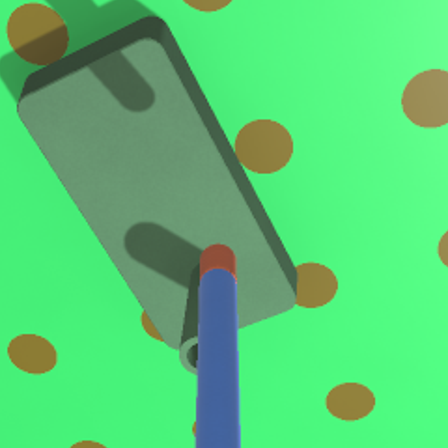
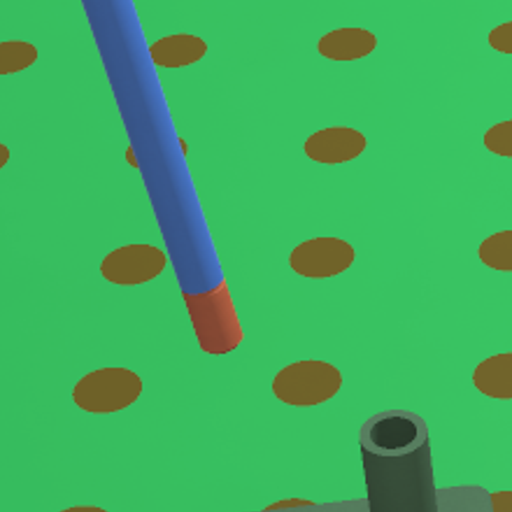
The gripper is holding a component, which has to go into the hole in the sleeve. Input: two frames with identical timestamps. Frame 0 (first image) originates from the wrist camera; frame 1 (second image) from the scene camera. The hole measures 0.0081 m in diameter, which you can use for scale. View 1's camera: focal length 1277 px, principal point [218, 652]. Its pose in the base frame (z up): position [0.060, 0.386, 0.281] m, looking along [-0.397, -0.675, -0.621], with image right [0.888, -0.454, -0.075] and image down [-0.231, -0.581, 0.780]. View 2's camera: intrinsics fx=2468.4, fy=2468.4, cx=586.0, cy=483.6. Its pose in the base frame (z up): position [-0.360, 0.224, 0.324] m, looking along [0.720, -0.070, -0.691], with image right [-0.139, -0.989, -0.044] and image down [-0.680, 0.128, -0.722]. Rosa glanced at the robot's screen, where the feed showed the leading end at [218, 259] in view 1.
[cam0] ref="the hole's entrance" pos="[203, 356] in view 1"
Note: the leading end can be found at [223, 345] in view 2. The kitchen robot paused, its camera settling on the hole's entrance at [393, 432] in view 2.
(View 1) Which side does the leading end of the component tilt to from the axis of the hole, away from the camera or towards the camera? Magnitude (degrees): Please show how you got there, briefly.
Leading end at [218, 259]
50 mm back along its center line: [218, 375]
If it were straight, that would be at [198, 417]
The difference has a component of 40.4 px towards the camera
At about 4.23 px/mm, that's 40.4 / 4.23 = 9.6 mm
Its rear end leans asin(9.6 / 50) = 11° that way, so its leading end points away from the camera
Answer: away, 11 degrees

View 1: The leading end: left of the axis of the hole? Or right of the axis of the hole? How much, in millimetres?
right, 0.4 mm

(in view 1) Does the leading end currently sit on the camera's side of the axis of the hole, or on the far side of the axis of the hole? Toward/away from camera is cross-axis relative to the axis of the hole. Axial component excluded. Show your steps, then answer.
View 1: leading end at [218, 259], hole at [203, 356]
View 2: leading end at [223, 345], hole at [393, 432]
Let g be the gap along the axis, d the offset away from view 1's camera, and s the offset to the right in view 1
s ≈ 0.4 mm
In view 1 it looks -20.2 mm out along the axis: 0.63 g + 0.78 d = -20.2
In view 2 it looks 18.8 mm out along the axis: 0.74 g - 0.37 d + 0.56 s = 18.8
Solving: g = 8.7 mm, d = -32.9 mm
Answer: camera's side

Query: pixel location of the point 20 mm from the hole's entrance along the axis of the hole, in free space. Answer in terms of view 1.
[196, 413]

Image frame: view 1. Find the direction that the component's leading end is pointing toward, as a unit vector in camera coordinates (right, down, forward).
[0.00, -0.65, 0.76]

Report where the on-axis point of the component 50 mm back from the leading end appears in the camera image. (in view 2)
[136, 88]

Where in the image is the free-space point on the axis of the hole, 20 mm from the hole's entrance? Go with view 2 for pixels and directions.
[381, 343]

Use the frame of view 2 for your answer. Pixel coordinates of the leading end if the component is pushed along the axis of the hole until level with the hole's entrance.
[230, 382]

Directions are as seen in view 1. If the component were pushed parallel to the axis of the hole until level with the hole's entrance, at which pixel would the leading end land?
[221, 235]
